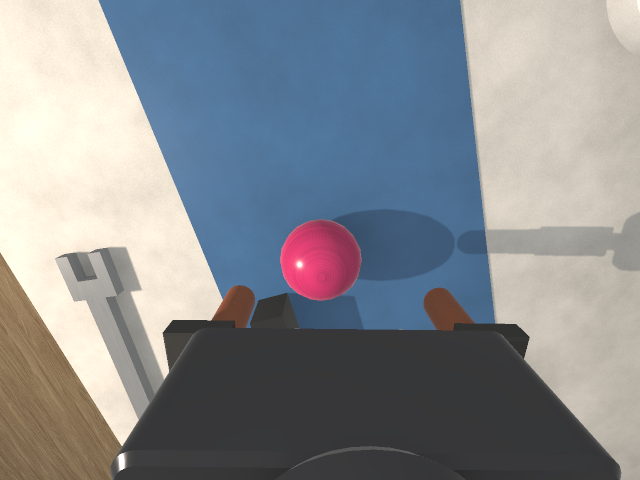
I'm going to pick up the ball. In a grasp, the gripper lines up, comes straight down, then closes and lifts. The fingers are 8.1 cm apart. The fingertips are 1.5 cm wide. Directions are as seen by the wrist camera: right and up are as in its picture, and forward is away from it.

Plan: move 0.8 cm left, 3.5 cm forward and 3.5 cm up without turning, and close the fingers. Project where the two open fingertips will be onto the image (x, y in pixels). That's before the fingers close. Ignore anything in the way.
[254, 228] and [390, 230]

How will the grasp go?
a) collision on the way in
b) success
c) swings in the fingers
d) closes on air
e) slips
e
